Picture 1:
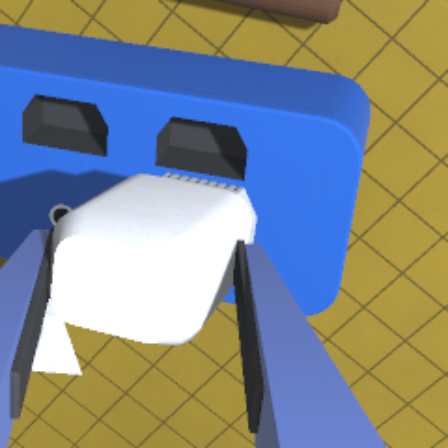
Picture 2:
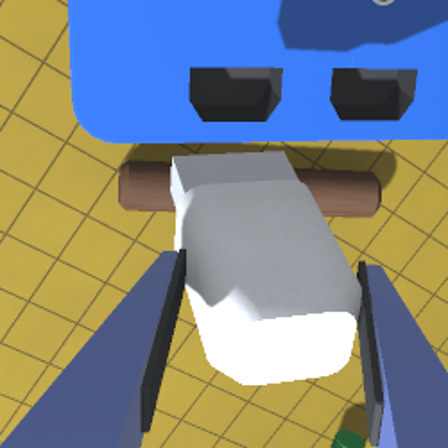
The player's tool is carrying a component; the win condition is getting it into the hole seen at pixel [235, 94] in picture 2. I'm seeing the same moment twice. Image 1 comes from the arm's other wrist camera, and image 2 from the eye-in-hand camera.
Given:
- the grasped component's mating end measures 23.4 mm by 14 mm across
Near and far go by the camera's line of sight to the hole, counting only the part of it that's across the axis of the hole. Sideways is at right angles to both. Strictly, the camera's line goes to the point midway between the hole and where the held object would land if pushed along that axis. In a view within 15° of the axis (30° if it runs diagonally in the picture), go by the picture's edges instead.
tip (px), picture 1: (201, 212)
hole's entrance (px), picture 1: (201, 147)
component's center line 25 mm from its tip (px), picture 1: (164, 244)
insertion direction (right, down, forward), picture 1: [0.24, -0.42, 0.88]
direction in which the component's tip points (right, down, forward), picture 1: [0.28, -0.23, 0.93]
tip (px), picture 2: (226, 181)
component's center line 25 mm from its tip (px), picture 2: (256, 254)
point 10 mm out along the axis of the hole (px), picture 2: (243, 106)
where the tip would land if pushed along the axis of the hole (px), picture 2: (196, 114)
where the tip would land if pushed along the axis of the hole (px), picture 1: (242, 135)
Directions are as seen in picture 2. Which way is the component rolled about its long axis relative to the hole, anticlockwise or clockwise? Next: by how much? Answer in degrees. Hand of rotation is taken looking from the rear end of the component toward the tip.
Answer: 0°
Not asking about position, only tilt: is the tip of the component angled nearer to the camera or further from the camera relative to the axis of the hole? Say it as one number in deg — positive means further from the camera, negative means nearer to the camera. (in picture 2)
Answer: -12
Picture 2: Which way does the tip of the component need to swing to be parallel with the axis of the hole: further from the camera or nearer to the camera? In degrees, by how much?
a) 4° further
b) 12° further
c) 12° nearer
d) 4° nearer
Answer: b
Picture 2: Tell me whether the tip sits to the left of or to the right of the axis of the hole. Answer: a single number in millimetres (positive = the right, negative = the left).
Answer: -11.3
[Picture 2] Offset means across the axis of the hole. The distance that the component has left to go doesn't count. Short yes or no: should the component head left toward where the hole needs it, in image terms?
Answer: No
